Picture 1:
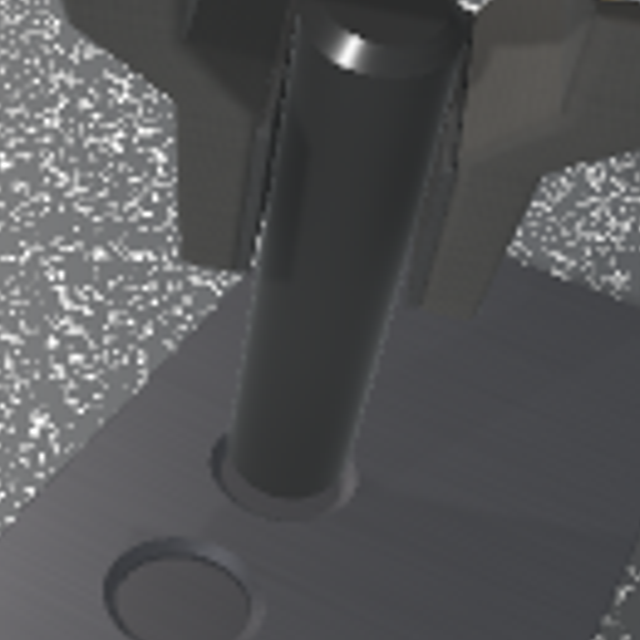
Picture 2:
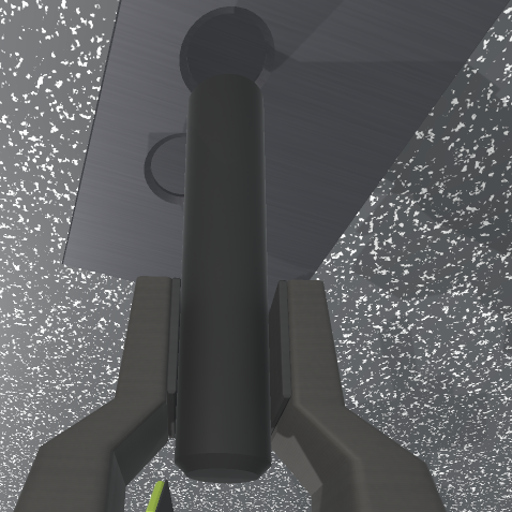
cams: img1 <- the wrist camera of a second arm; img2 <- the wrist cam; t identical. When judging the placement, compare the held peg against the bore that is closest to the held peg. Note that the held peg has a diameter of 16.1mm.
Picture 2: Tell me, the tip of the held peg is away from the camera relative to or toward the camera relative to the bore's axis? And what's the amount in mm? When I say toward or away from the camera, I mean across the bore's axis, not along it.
away, 4.7 mm
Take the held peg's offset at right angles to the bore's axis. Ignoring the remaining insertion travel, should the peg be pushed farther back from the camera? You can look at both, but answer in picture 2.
No.
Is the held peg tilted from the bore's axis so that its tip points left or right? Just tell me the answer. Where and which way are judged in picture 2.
right
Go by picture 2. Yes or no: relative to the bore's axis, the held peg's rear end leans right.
no
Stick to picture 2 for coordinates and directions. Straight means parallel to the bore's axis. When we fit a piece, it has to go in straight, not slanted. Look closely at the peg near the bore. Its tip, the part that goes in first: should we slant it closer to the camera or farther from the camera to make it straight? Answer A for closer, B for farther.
B
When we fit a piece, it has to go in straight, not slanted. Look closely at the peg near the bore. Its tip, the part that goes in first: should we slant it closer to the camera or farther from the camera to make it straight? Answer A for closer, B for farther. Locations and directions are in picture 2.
B
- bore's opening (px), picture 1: [283, 468]
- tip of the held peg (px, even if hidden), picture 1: [287, 453]
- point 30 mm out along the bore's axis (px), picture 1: [322, 299]
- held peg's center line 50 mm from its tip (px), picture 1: [341, 214]
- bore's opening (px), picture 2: [226, 59]
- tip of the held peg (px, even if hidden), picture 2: [225, 98]
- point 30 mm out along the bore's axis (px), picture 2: [229, 136]
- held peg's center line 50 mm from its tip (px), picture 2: [223, 307]
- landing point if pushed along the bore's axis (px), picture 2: [224, 82]
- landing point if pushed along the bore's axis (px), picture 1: [278, 492]
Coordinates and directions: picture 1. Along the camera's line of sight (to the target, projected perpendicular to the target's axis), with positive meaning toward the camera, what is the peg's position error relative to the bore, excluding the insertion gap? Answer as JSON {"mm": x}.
{"mm": 4.7}
